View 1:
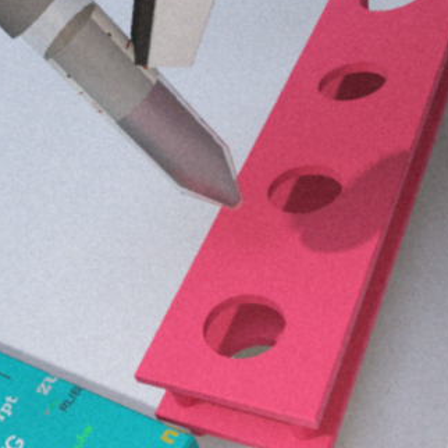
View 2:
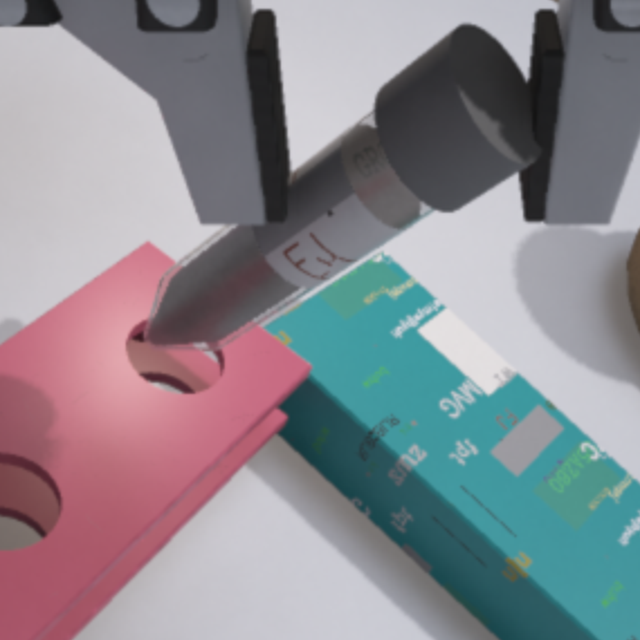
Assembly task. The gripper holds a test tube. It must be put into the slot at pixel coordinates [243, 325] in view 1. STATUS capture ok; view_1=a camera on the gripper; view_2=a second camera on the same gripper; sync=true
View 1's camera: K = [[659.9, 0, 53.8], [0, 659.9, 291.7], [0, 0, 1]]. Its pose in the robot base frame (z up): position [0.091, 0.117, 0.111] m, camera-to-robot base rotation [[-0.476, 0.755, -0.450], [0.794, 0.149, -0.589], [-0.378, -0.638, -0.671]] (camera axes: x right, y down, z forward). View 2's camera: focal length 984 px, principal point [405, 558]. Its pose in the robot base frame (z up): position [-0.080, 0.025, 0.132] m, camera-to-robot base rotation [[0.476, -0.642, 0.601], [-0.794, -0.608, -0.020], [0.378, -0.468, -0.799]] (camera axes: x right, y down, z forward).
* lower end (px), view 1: [237, 204]
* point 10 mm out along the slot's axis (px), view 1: [233, 293]
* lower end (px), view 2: [152, 339]
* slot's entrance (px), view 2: [176, 354]
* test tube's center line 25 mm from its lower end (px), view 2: [264, 260]
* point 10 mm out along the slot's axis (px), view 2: [188, 313]
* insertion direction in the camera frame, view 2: [-0.38, 0.47, 0.80]
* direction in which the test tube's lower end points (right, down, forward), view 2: [-0.71, 0.24, 0.66]
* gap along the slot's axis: 18.1 mm
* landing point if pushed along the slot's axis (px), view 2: [132, 415]
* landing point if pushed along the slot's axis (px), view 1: [254, 267]
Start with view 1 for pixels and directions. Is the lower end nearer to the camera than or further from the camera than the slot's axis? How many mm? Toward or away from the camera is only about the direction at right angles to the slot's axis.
14.2 mm further
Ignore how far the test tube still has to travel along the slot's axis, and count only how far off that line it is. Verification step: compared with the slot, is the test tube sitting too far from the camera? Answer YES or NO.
YES
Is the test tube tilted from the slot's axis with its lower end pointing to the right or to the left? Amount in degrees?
23.6° right
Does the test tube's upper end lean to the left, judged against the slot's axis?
yes
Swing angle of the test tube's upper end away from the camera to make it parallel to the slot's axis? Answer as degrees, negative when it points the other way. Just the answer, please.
-7.8
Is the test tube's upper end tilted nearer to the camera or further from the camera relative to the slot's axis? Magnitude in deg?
7.8° further
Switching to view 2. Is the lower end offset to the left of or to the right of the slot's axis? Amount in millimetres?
3.8 mm left
